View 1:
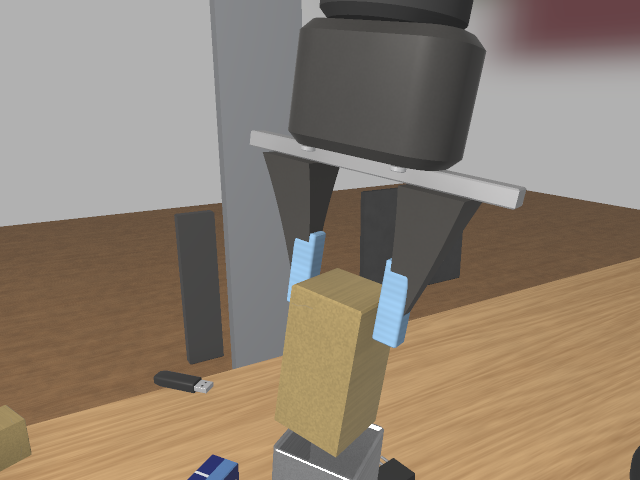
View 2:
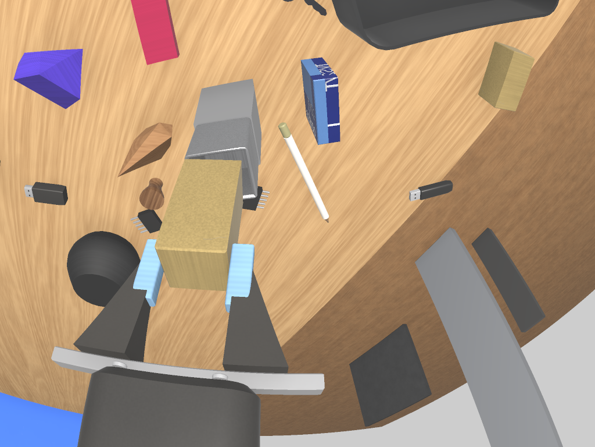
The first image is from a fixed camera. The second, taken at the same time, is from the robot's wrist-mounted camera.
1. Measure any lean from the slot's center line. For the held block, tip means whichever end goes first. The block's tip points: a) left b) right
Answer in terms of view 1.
a
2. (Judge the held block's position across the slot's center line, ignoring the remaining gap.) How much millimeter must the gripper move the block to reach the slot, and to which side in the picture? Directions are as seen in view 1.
2.7 mm to the right
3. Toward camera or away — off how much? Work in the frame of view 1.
7.7 mm toward the camera.
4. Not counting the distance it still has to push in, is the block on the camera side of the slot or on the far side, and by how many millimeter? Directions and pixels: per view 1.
On the camera side, 7.7 mm.
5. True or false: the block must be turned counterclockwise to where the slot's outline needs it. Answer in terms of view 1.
True
